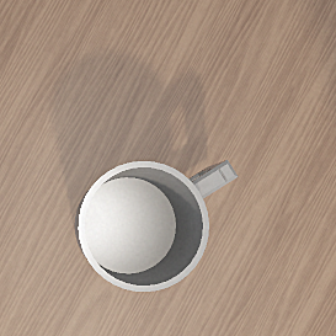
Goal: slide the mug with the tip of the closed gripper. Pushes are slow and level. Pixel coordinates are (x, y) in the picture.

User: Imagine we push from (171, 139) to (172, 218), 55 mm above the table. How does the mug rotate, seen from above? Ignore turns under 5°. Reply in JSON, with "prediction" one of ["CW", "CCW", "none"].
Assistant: {"prediction": "CW"}
